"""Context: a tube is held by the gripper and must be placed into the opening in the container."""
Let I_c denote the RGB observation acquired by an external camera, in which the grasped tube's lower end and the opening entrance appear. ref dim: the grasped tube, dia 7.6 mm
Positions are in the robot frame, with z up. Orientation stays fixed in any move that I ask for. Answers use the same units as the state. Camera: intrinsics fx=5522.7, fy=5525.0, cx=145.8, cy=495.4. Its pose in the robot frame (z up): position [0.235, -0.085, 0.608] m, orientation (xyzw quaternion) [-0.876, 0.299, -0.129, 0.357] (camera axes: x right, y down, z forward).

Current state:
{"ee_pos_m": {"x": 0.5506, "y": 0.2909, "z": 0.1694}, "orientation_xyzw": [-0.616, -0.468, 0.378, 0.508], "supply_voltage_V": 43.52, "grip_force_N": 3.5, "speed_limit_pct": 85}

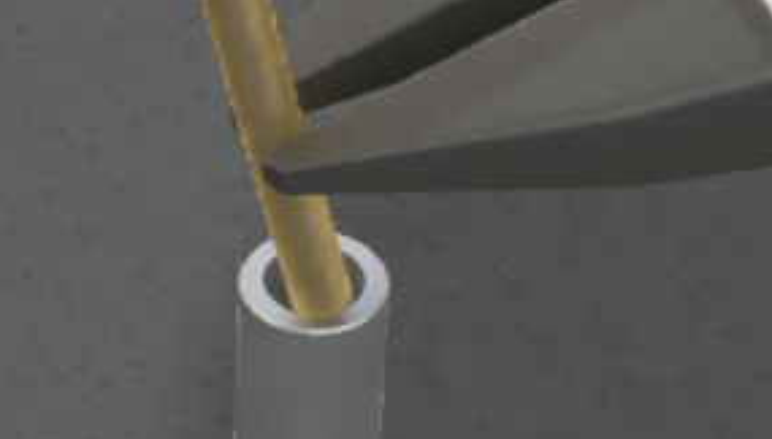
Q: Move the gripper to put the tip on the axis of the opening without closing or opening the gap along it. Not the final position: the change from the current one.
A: {"x": 0.0021, "y": 0.0040, "z": 0.0000}
